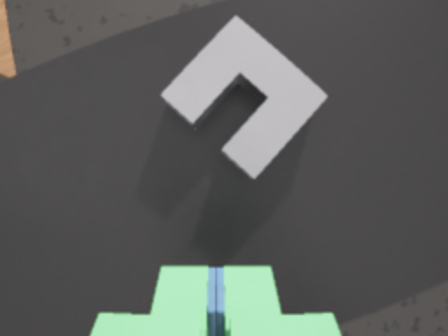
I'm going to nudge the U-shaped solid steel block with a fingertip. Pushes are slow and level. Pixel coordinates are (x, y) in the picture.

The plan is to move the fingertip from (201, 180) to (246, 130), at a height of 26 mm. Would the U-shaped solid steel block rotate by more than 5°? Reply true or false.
true
